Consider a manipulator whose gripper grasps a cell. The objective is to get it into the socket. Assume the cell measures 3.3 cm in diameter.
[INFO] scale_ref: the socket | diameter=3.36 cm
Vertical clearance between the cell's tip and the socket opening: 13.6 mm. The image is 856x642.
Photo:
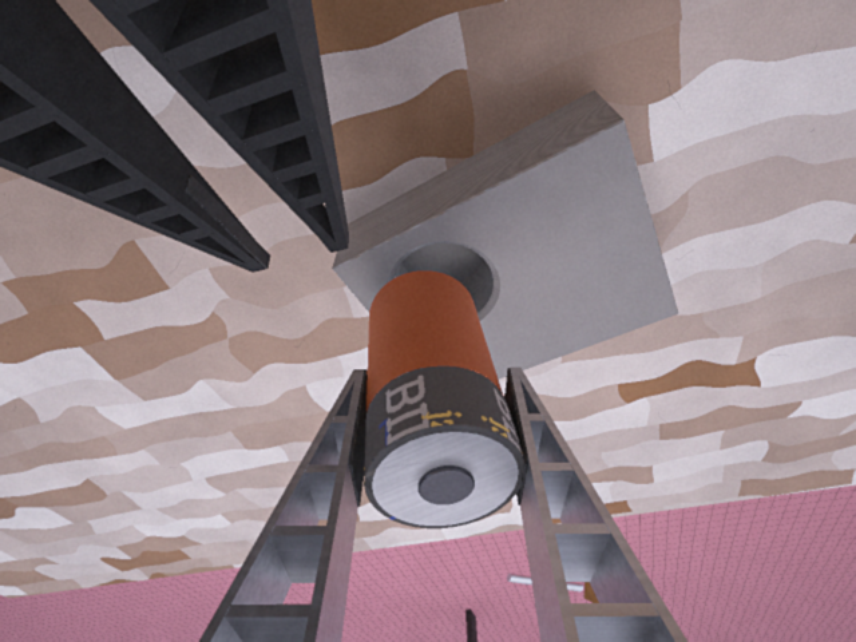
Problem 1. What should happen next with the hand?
Tilt the cell's rear end 5° left and 6° to the far side, pivoting on its tip. Shift the cell 0.7 cm right. Then slide it straight in.
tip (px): (422, 317)
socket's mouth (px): (443, 290)
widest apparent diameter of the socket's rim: 101 px
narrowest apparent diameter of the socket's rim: 81 px
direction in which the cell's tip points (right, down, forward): [-0.09, -0.56, 0.82]
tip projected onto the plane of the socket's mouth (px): (422, 291)
